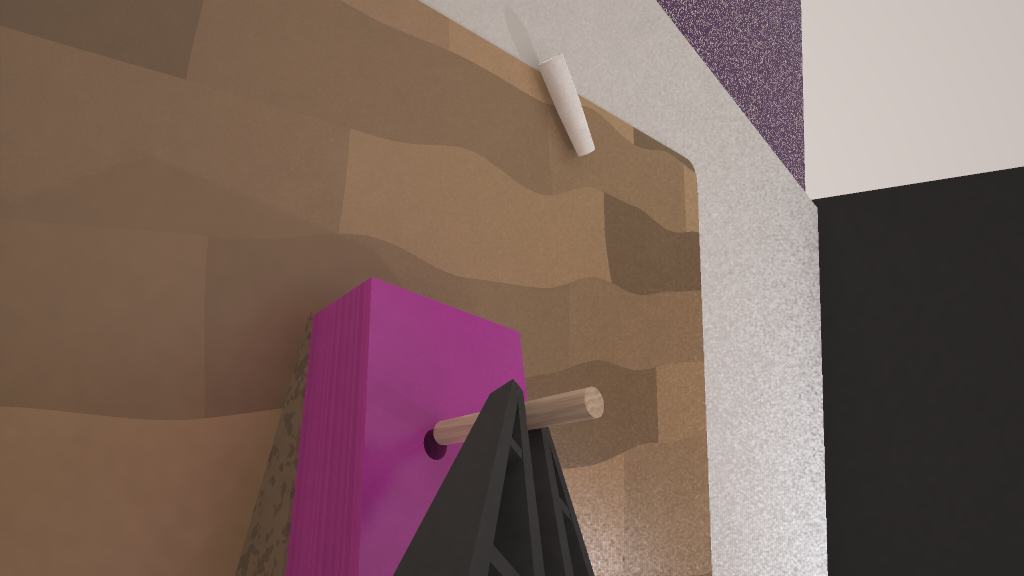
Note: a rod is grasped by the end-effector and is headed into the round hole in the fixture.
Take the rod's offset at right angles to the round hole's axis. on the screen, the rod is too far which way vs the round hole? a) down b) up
b
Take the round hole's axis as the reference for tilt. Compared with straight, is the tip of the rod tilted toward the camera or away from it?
The tip is tilted 7° away from the camera.
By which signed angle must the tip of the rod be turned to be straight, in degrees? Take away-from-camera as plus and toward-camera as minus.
-7°
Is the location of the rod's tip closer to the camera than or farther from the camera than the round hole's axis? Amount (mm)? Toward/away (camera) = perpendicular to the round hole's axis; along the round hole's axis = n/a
3 mm farther
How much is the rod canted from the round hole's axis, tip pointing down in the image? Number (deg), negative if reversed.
-5
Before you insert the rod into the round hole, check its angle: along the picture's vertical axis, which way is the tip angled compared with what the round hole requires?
Up
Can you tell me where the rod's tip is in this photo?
(443, 432)
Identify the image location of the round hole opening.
(435, 444)
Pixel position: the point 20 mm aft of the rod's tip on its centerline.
(498, 421)
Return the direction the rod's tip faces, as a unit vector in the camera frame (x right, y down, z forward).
[-0.70, 0.32, 0.65]
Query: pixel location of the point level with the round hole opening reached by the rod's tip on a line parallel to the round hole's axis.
(441, 433)
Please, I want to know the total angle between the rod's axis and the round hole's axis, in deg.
9
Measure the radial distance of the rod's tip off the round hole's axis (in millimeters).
3
